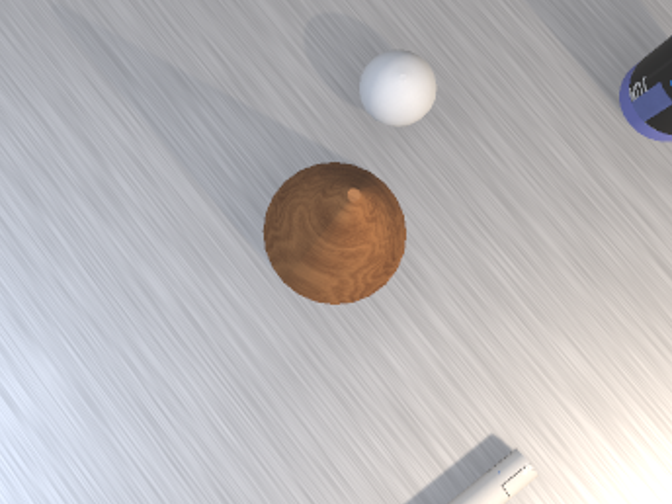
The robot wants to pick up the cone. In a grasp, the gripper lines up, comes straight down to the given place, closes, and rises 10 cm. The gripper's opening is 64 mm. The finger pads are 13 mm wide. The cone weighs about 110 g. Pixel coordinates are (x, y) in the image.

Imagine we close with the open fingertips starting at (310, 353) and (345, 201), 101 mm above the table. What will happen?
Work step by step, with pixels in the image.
Way in: a finger hits the cone at (360, 196).
Answer: A finger hits the cone on the way in.
